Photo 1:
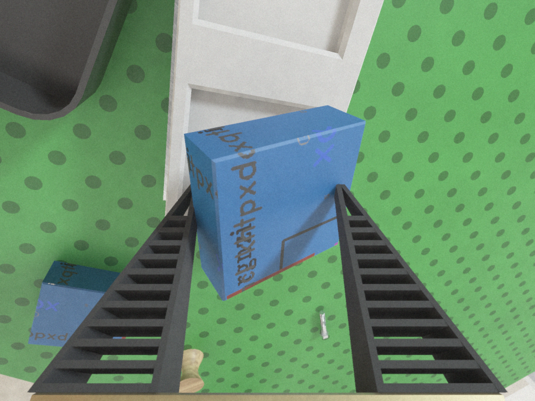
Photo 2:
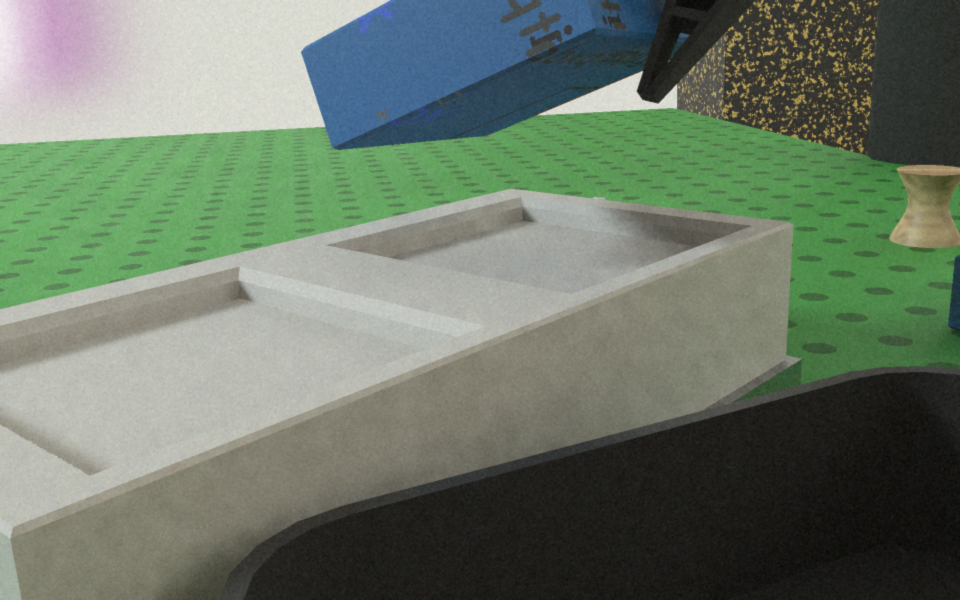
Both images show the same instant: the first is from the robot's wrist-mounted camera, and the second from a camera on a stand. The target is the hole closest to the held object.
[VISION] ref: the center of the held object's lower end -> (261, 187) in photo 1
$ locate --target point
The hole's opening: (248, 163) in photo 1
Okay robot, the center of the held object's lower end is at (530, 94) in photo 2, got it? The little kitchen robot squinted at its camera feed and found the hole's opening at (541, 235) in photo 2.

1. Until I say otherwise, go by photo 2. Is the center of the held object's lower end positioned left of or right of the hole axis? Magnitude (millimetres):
left, 1.6 mm
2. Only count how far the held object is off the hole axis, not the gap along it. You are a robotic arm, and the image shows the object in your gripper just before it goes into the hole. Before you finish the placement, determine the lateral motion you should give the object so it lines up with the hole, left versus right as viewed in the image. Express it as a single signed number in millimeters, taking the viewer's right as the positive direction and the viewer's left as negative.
+1.6 mm
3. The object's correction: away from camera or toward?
Away from the camera.
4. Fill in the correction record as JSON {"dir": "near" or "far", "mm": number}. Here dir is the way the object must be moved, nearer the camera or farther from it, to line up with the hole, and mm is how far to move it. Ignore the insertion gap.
{"dir": "far", "mm": 1.9}
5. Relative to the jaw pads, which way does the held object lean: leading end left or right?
right
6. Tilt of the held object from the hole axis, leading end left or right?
right
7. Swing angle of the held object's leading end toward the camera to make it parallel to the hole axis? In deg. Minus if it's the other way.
-14
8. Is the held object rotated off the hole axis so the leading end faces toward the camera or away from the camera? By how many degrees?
toward, 14°
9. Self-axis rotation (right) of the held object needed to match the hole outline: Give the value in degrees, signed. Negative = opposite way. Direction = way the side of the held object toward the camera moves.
-12
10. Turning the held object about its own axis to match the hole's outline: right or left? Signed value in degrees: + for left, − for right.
12
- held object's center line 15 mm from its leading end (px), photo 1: (284, 206)
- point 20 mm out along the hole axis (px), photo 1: (256, 182)
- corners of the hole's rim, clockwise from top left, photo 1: (191, 89), (322, 112), (290, 218), (180, 211)
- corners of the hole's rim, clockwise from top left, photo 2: (339, 244), (522, 198), (739, 226), (569, 289)
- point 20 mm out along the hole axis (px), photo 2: (539, 139)
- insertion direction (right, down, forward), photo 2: [0.03, 0.96, 0.28]
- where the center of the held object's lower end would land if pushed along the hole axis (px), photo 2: (533, 237)
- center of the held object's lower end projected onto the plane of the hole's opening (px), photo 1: (249, 158)
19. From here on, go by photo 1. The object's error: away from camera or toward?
Toward the camera.
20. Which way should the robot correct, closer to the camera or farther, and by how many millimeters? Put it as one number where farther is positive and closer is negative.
+2.1 mm
